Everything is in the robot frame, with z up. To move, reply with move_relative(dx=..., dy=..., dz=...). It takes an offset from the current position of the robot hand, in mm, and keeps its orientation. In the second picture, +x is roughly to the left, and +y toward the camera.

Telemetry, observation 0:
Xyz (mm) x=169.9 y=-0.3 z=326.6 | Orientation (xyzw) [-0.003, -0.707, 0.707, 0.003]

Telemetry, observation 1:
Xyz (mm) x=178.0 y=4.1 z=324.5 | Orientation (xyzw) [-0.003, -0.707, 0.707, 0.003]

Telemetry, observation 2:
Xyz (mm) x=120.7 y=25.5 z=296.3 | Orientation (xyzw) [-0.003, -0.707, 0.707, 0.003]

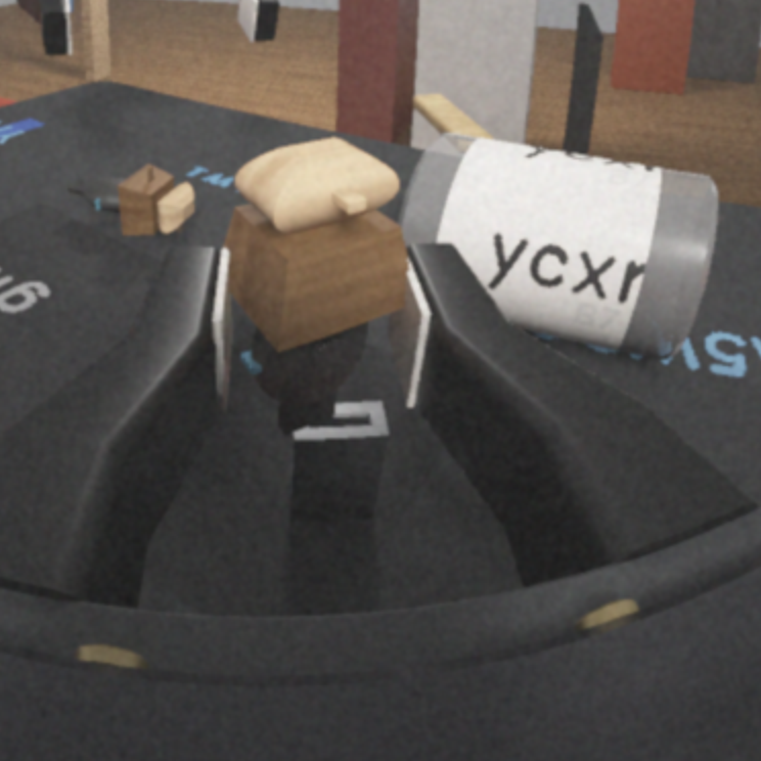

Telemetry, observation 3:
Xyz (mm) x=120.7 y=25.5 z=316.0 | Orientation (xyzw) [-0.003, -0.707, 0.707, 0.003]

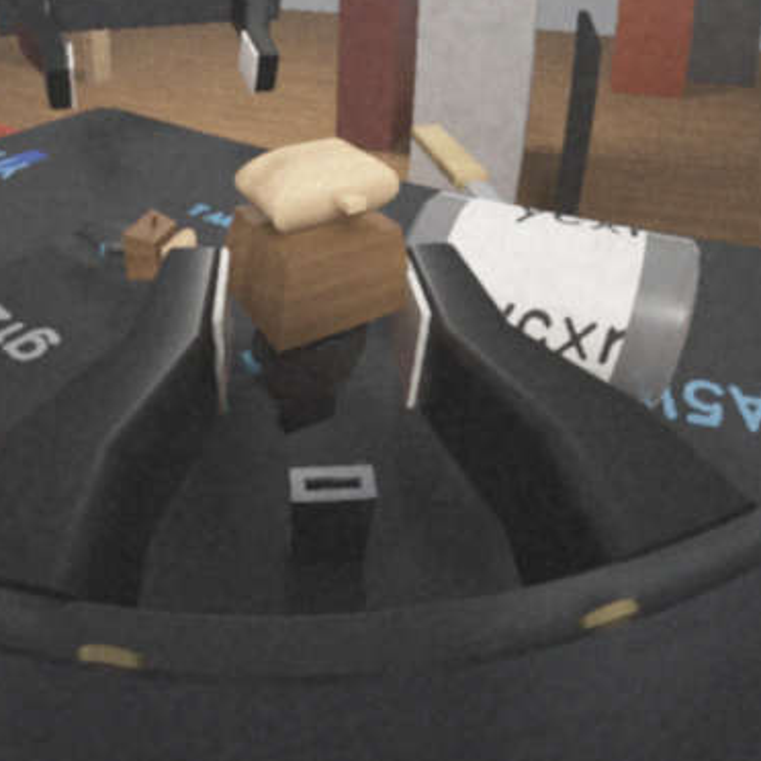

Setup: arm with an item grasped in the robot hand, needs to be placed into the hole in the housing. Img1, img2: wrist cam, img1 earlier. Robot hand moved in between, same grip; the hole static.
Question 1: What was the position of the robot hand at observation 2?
x=120.7 y=25.5 z=296.3
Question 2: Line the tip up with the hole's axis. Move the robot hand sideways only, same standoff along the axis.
move_relative(dx=-6.2, dy=-3.7, dz=0.0)
